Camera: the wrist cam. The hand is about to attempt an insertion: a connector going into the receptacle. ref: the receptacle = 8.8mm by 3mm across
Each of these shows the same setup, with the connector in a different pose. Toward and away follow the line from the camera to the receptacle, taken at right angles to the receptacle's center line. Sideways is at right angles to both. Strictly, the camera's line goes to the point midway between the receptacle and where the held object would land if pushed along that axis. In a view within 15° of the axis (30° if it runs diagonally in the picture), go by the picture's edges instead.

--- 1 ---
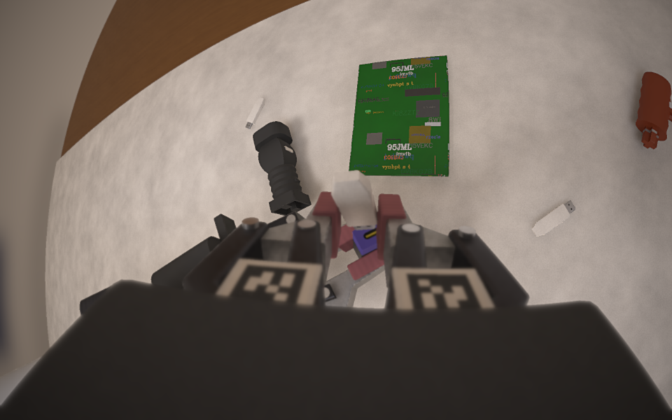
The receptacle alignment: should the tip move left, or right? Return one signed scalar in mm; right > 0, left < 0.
+3.5
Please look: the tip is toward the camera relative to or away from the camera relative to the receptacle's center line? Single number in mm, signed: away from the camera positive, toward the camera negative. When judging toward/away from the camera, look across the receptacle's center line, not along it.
-0.9
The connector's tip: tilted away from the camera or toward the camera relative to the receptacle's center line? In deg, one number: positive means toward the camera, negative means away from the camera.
0
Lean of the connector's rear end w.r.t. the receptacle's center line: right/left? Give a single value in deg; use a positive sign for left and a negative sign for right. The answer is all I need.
+9
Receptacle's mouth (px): (373, 232)
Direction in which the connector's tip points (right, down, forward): [0.21, 0.41, 0.89]

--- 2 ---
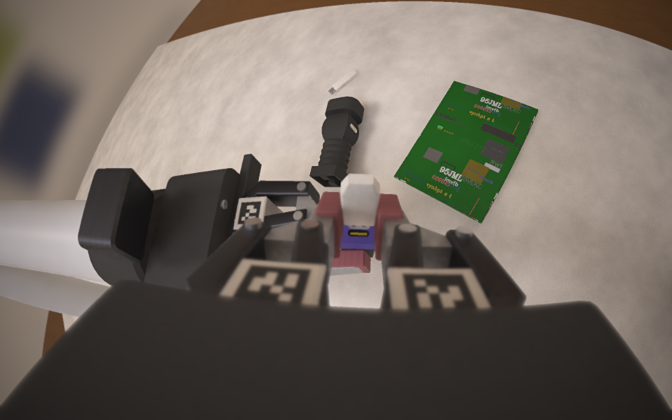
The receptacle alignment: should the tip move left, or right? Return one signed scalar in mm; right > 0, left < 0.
0.0
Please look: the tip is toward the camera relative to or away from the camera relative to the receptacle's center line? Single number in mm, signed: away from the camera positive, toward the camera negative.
0.0
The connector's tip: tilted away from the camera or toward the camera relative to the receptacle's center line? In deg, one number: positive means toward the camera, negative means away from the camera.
0
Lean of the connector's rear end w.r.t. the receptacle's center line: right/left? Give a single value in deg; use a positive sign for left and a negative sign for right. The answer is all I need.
0
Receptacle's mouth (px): (358, 233)
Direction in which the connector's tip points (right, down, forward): [0.06, 0.38, 0.92]

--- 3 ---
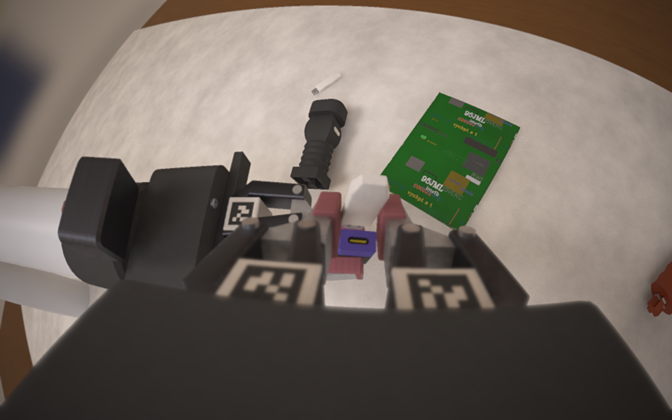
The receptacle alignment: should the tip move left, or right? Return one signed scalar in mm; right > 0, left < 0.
+4.5
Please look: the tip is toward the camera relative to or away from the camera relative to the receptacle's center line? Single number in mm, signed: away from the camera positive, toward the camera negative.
+0.9
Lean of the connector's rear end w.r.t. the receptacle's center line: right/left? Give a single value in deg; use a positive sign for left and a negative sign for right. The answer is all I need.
-1
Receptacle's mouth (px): (358, 240)
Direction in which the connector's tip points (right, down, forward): [-0.10, 0.37, 0.92]

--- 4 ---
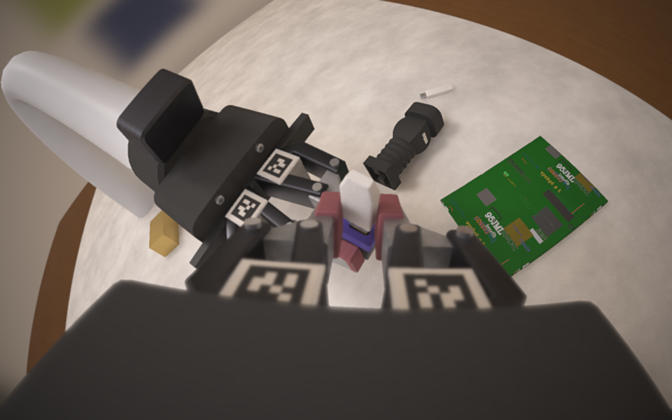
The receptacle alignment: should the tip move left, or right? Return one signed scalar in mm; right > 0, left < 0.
+0.2
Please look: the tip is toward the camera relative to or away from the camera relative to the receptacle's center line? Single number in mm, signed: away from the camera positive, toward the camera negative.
0.0
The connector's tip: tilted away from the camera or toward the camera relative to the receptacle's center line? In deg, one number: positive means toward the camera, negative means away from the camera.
0
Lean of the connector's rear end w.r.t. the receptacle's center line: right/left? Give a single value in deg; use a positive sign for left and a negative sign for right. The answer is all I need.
0
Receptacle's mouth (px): (359, 228)
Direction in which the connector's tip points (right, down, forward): [0.06, 0.38, 0.92]

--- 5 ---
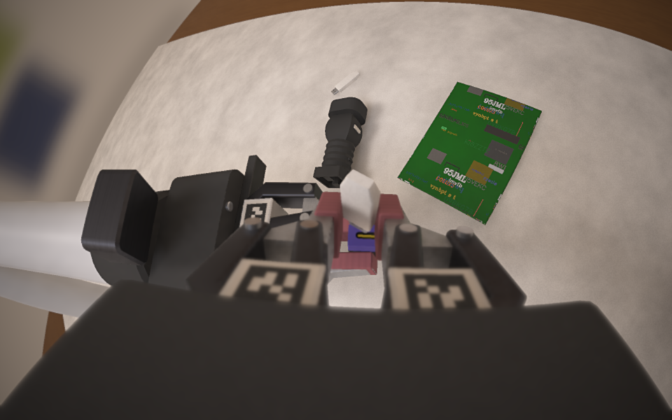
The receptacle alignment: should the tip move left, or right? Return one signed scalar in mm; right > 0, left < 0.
+3.2
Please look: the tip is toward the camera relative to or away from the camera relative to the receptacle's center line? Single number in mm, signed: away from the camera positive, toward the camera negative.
+0.7
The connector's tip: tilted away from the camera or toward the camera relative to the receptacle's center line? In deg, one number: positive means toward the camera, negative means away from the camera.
0
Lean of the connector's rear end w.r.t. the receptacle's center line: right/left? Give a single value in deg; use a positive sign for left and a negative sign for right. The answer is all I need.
0
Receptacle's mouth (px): (366, 235)
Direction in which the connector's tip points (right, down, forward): [0.06, 0.38, 0.92]

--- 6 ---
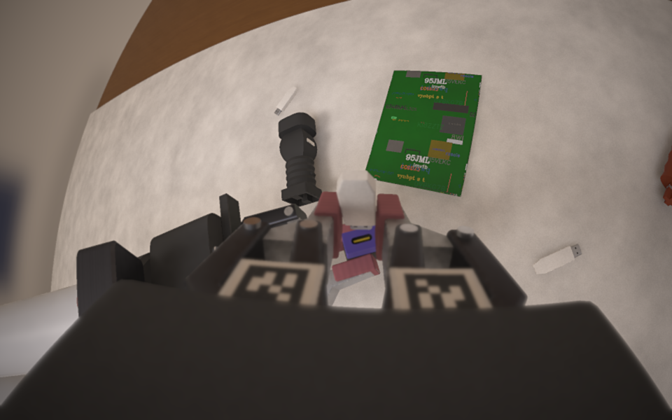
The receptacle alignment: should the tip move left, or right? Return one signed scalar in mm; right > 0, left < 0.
+0.5
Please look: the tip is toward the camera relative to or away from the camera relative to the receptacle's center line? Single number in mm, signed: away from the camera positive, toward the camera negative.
+1.4
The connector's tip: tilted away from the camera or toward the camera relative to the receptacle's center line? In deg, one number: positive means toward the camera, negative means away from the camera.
+1
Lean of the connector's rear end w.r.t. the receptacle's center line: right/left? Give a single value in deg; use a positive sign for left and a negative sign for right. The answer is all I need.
+3
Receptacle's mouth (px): (361, 239)
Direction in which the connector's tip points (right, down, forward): [0.12, 0.41, 0.90]

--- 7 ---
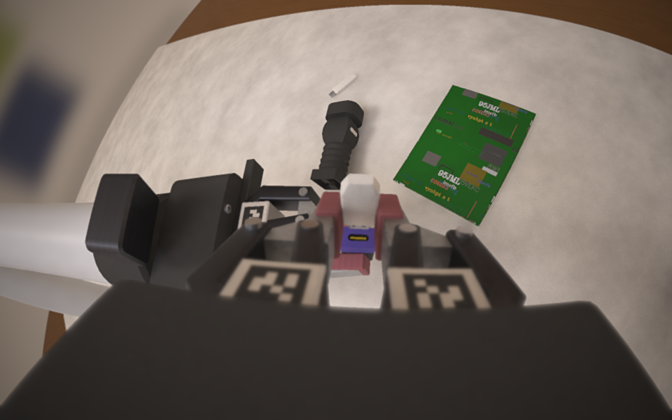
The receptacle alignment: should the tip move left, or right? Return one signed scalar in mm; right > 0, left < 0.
0.0
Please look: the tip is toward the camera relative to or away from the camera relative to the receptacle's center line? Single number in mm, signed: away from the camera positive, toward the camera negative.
+0.2
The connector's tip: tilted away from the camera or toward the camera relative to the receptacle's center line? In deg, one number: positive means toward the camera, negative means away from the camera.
0
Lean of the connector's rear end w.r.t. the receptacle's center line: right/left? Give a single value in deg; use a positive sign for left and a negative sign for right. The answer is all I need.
0
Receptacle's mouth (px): (358, 237)
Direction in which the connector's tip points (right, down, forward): [0.06, 0.38, 0.92]

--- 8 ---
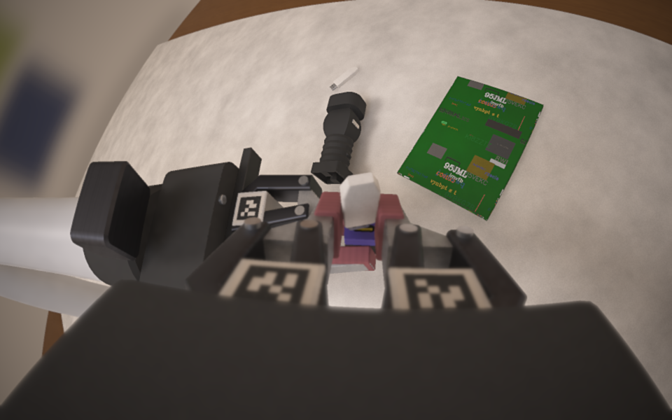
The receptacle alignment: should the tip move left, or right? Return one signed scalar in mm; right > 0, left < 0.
+1.9
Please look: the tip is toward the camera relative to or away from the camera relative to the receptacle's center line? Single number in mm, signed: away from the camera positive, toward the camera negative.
0.0
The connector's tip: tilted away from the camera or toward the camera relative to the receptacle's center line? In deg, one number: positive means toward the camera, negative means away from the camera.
0
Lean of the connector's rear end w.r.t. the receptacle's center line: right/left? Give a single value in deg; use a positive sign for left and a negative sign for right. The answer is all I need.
0
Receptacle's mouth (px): (363, 228)
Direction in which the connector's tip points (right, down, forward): [0.06, 0.38, 0.92]
